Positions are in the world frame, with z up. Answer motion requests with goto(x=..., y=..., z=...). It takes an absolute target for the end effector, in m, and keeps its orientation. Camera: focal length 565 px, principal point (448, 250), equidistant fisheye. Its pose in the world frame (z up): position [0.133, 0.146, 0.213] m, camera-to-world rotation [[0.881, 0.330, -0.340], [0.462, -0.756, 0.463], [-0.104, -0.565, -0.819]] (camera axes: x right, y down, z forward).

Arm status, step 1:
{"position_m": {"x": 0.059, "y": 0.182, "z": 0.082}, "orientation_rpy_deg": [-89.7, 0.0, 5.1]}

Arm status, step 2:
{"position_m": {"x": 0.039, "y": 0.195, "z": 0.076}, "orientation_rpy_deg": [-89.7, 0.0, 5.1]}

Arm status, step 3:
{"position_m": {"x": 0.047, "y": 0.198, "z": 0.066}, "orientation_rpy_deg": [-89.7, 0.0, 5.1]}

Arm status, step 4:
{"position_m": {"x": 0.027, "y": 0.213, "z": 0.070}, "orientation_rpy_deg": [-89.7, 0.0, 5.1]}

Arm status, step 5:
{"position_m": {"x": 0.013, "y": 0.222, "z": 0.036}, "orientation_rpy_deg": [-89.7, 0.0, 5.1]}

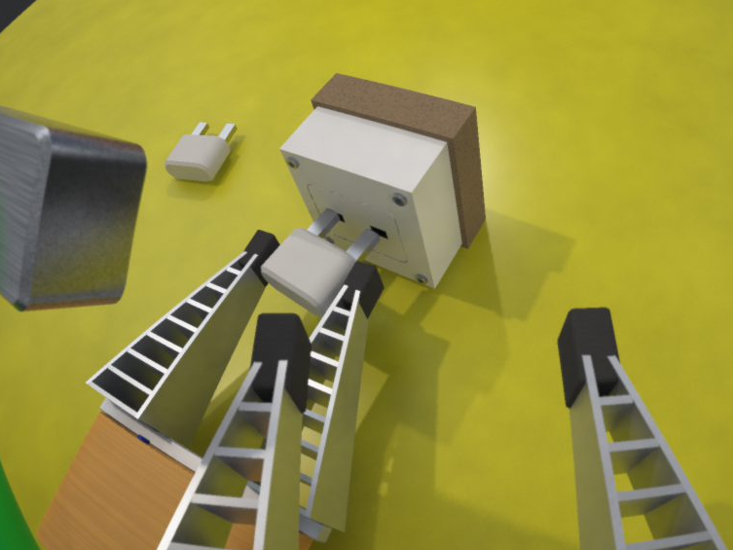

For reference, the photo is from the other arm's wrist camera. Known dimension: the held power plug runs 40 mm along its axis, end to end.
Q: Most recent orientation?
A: [-89.7, 0.0, 5.1]
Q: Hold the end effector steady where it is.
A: goto(x=0.013, y=0.222, z=0.036)
